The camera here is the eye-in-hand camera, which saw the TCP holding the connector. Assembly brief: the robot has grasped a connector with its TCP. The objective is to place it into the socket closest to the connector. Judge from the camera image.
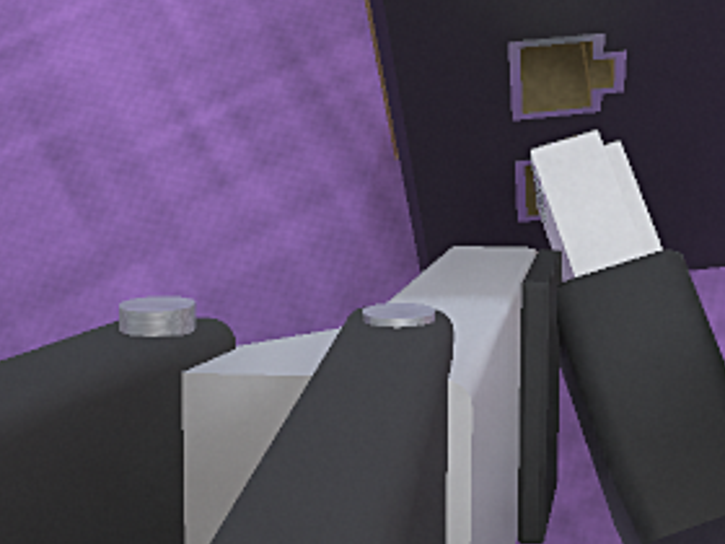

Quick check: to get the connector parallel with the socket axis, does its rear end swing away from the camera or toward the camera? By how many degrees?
Toward, 1 degree
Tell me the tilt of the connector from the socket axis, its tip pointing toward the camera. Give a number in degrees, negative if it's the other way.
1
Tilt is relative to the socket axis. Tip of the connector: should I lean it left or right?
Right.
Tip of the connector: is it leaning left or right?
Left.
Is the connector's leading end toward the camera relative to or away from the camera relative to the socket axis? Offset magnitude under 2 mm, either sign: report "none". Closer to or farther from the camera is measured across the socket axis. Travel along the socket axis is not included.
Away
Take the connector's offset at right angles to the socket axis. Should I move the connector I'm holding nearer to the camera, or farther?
I should move it nearer.
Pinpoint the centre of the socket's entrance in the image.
[556, 78]
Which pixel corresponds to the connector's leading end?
[565, 167]
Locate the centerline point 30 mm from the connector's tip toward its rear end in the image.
[670, 451]
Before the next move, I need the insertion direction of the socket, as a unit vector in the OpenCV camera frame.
[-0.16, -0.87, 0.47]
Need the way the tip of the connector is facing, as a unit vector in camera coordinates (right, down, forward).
[-0.34, -0.84, 0.43]
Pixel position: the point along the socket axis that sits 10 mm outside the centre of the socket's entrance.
[569, 168]
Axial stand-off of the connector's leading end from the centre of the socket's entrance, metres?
0.0074 m
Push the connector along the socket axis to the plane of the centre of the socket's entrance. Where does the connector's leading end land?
[556, 103]
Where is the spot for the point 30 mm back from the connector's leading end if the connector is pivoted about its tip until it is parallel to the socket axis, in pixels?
[608, 465]
